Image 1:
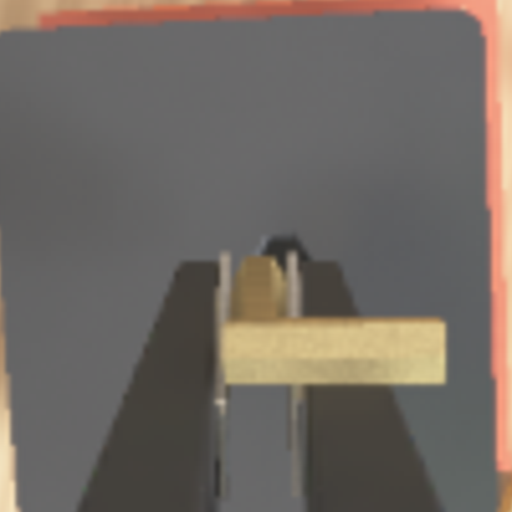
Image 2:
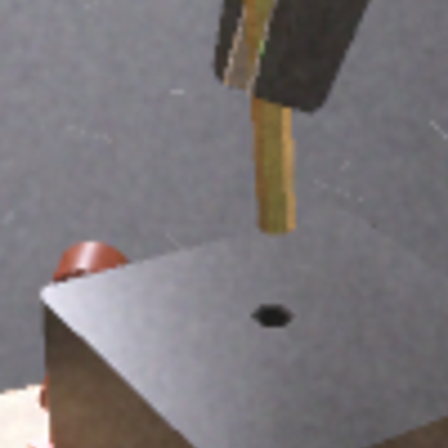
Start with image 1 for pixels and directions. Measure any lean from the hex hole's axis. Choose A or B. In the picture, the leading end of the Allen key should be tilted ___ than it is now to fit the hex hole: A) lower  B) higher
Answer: B
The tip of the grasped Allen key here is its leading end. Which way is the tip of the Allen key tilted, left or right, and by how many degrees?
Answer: Left, 8.1 degrees
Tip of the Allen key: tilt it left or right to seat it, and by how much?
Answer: Right by 8.1°
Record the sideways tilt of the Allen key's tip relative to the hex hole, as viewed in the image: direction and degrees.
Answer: Left, 8.1°
